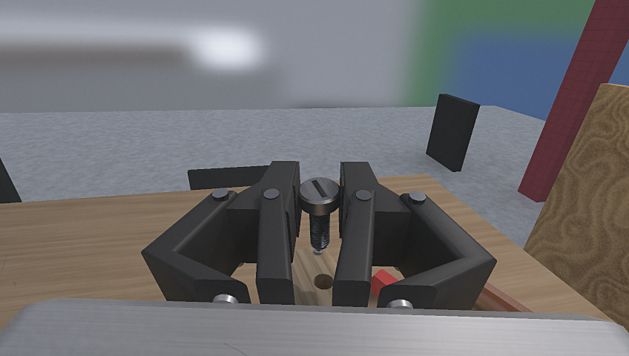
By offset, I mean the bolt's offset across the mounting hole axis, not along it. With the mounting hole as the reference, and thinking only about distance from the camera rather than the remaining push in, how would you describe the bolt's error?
Further from the camera than the target

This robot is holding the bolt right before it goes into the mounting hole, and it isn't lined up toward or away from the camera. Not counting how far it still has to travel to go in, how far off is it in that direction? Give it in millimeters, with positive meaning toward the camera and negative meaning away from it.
-4.1 mm

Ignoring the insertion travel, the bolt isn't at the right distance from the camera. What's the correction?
Bring it closer to the camera.

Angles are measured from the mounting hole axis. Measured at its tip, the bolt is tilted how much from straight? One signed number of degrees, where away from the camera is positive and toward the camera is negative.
+9°

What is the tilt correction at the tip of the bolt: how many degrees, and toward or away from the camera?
9° toward the camera

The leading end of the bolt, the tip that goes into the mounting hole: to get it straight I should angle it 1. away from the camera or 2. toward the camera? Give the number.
2

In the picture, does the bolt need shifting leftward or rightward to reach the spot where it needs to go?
It needs shifting rightward.

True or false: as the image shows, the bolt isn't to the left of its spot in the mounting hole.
False

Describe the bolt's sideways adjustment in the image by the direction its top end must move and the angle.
Right, 3°

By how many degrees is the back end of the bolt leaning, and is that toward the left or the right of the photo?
3°, toward the left.

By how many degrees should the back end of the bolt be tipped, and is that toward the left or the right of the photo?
3°, toward the right.
